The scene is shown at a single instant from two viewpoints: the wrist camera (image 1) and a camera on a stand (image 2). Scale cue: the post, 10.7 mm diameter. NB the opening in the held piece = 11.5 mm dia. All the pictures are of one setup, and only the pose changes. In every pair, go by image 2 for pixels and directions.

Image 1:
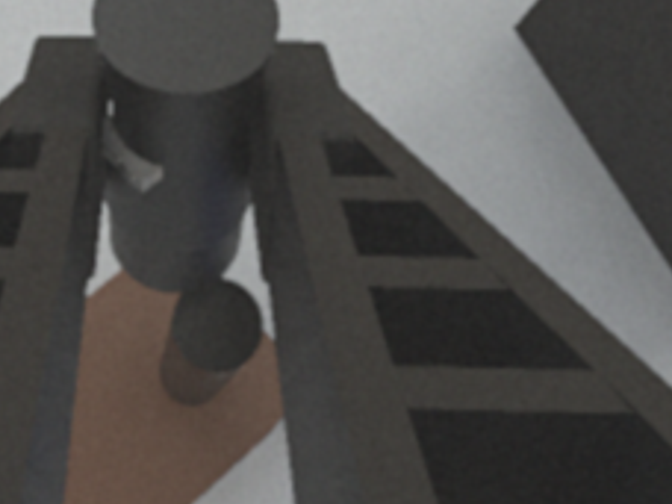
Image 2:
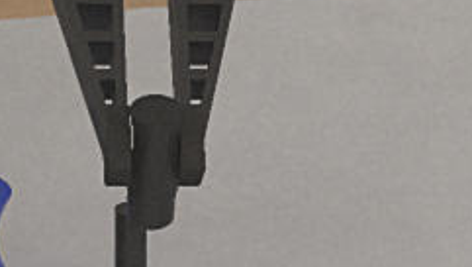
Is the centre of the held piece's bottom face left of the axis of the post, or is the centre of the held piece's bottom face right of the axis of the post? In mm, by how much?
6.1 mm right
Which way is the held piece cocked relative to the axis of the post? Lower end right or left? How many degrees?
2 degrees left
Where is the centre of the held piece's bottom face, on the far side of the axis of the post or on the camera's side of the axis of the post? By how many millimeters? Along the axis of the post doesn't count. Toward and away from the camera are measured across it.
9.4 mm to the camera's side
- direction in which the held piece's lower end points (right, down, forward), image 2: [-0.09, 0.73, 0.68]

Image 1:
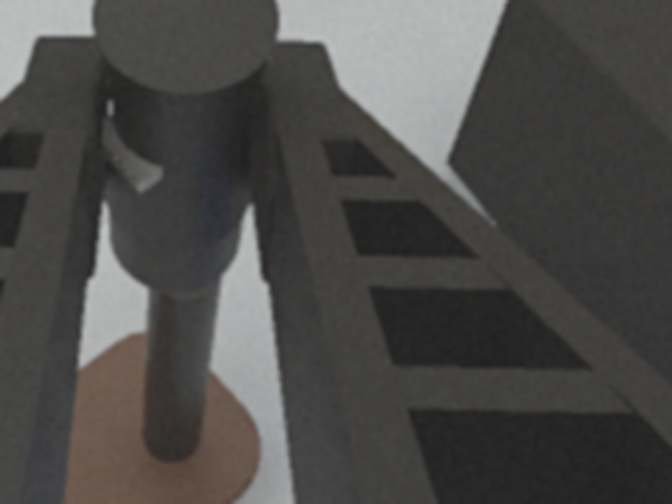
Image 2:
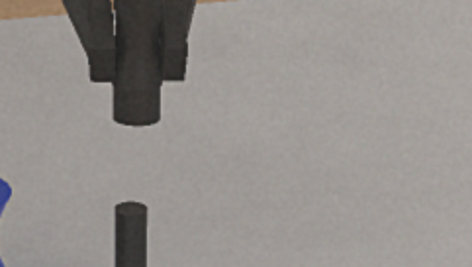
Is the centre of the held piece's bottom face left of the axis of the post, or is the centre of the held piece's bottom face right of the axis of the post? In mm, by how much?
1.5 mm right
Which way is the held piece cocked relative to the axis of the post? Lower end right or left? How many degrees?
0 degrees
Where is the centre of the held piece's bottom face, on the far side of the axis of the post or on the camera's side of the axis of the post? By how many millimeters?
11.3 mm to the far side
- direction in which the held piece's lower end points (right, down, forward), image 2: [-0.04, 0.92, 0.39]

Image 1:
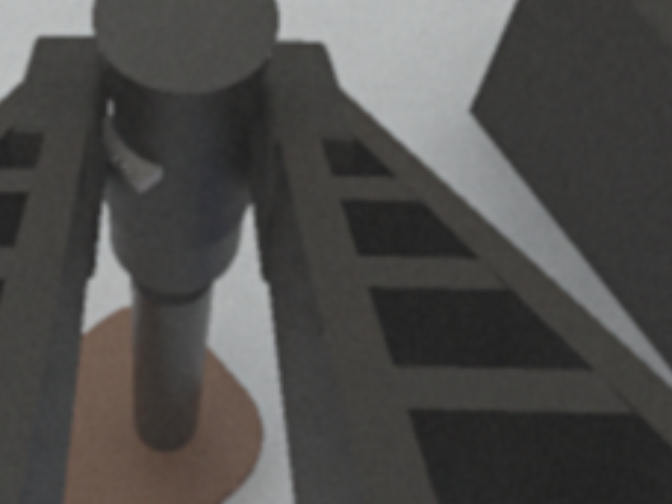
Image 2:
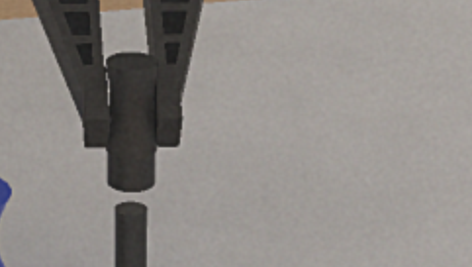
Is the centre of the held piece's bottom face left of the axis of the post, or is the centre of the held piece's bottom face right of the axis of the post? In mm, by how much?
0.0 mm
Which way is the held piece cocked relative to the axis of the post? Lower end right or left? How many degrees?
0 degrees
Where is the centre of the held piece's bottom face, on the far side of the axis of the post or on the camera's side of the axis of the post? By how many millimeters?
0.0 mm
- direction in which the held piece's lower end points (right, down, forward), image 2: [-0.04, 0.88, 0.48]

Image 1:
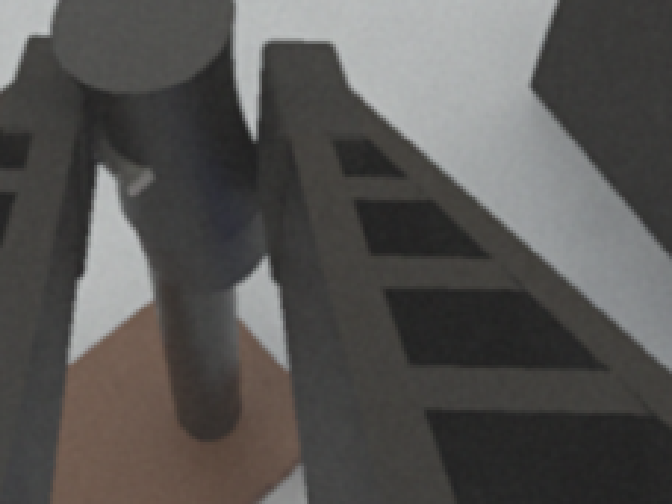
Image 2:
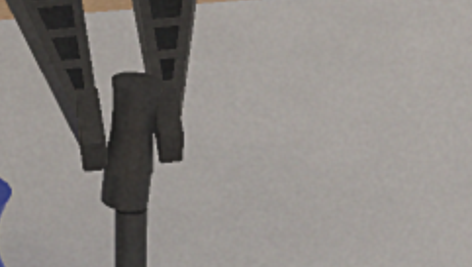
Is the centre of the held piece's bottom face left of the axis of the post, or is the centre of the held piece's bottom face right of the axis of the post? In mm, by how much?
2.2 mm left
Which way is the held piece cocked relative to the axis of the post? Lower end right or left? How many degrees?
6 degrees left
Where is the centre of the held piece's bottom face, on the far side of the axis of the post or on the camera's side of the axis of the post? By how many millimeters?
0.2 mm to the camera's side
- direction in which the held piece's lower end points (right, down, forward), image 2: [-0.14, 0.88, 0.46]
